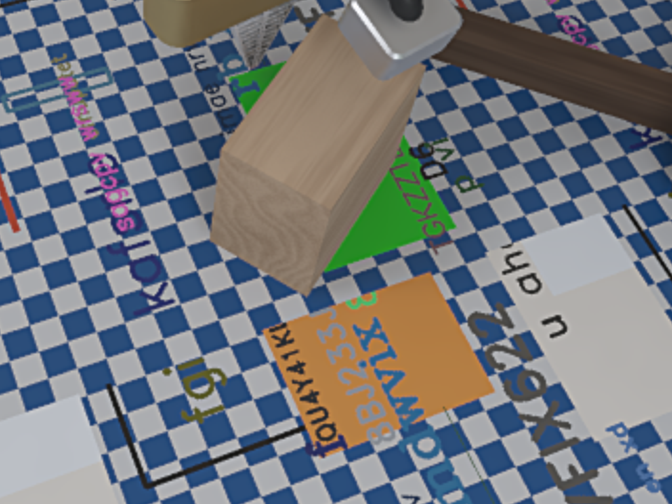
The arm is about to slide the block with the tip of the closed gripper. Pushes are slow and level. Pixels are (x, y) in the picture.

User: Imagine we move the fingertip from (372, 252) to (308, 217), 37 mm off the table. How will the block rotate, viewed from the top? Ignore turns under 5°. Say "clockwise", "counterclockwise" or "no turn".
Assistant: clockwise
